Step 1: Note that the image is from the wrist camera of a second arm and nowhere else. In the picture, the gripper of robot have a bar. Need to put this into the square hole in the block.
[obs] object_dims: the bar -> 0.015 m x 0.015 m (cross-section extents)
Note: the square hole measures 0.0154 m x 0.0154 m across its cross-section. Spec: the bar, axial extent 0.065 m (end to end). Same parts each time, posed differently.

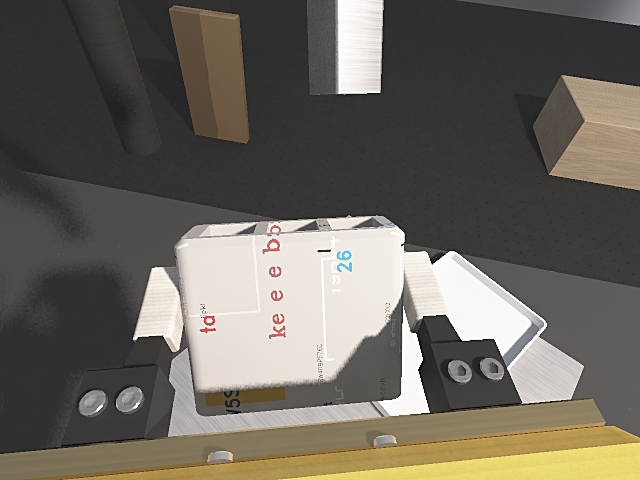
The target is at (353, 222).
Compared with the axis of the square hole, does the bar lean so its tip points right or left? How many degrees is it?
1° left
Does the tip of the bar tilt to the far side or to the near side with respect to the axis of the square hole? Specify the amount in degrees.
6° to the far side

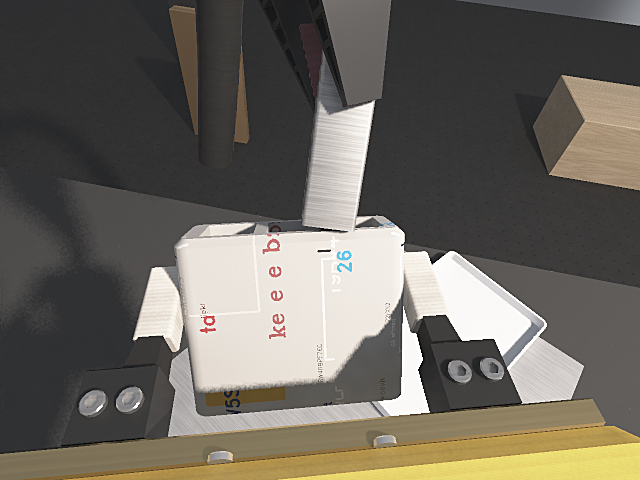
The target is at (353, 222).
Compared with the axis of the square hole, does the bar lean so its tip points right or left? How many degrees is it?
10° left
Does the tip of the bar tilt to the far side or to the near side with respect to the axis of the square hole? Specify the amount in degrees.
2° to the near side
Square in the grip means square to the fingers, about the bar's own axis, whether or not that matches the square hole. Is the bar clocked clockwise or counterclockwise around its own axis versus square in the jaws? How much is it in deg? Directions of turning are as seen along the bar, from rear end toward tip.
17° clockwise

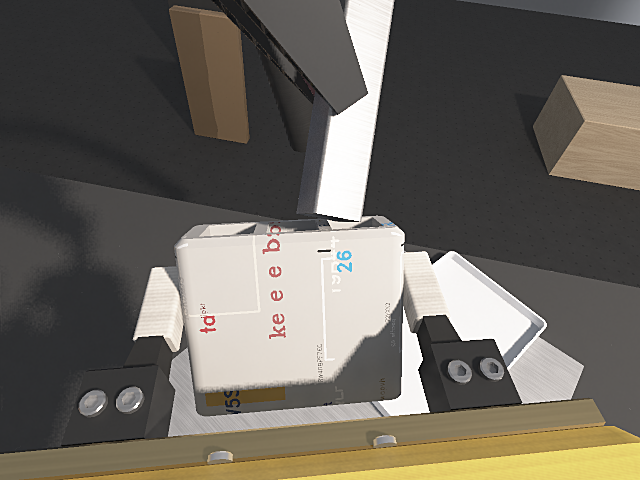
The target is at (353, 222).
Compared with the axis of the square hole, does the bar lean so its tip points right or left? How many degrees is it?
10° left
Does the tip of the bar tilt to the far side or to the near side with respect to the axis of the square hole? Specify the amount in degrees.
16° to the near side
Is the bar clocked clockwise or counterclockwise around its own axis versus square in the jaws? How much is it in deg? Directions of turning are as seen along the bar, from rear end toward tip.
16° counterclockwise

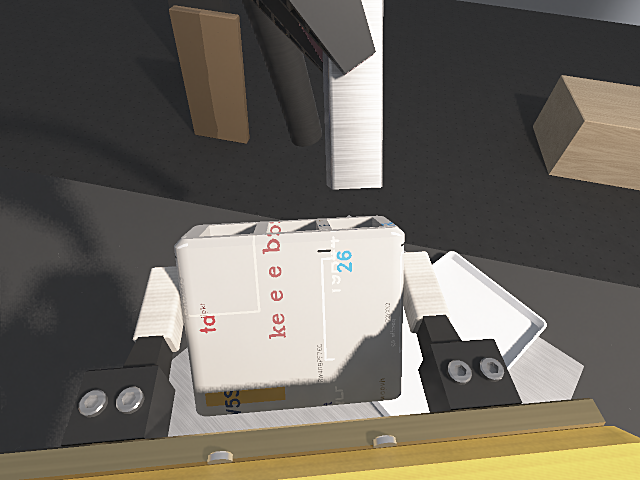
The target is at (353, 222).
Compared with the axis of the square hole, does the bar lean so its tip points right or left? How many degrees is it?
0°
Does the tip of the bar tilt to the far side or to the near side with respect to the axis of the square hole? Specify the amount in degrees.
0°
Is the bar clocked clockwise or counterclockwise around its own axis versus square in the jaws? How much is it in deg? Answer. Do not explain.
0°

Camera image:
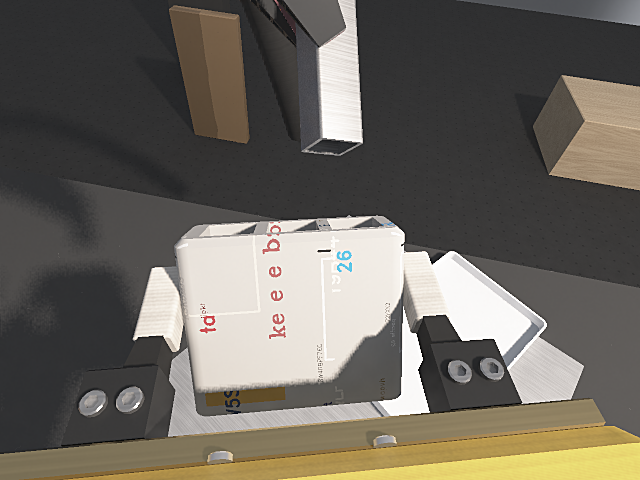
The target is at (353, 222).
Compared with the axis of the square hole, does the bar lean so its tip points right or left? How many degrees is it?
2° right
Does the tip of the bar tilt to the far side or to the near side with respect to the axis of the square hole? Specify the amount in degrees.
17° to the near side
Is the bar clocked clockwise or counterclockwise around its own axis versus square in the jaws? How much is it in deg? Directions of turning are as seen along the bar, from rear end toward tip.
23° counterclockwise

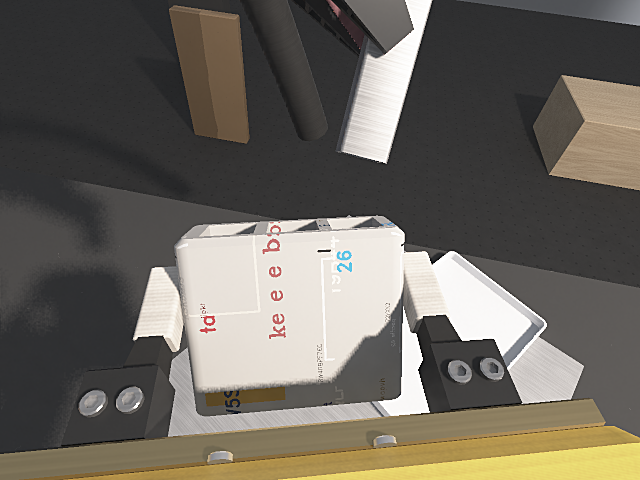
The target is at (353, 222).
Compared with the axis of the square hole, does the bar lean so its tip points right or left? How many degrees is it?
16° left
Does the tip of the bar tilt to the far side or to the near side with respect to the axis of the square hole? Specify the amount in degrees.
4° to the near side
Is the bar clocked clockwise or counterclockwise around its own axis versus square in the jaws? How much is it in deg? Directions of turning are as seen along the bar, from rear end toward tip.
2° clockwise

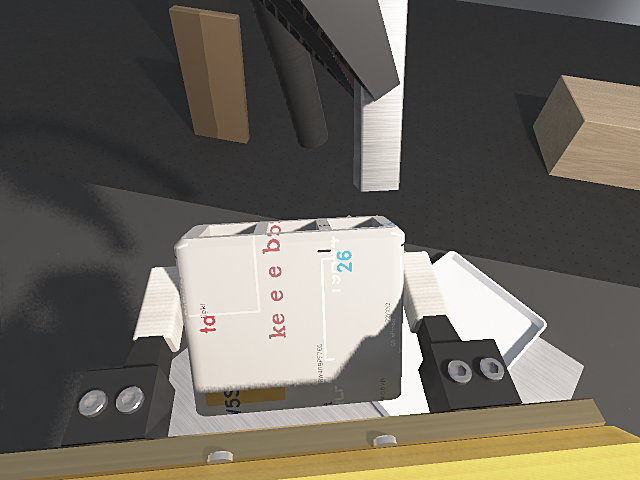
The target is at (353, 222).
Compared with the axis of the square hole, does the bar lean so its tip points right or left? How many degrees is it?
1° left
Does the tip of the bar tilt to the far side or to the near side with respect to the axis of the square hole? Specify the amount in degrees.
7° to the far side
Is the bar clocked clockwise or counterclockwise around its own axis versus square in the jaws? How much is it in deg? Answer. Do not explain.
0°

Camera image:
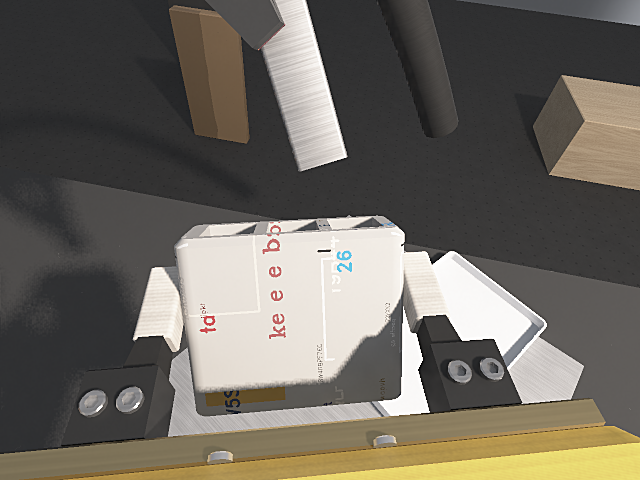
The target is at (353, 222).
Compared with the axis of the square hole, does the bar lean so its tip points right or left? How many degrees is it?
14° right
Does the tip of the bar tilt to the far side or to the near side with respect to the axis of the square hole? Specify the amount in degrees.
5° to the far side
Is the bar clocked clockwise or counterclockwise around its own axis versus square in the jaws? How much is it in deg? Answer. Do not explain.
22° counterclockwise
